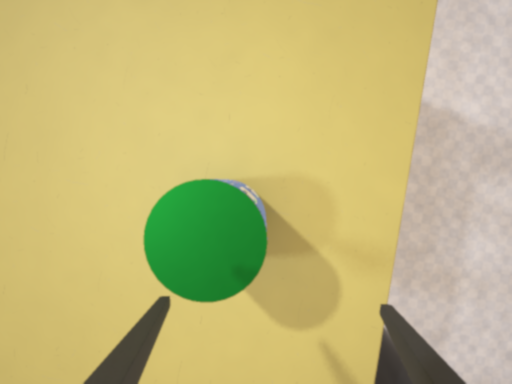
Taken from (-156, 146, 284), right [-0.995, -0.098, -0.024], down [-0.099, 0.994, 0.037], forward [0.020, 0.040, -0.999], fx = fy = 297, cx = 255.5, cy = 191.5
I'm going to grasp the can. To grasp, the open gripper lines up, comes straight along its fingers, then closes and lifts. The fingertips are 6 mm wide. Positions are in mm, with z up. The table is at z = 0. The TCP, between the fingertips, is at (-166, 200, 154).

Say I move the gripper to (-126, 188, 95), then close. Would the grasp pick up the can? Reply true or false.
true

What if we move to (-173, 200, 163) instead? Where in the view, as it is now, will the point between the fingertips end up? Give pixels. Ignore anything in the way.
(291, 315)

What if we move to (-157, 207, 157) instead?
(252, 320)

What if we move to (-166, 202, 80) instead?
(269, 262)

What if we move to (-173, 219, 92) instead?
(277, 294)
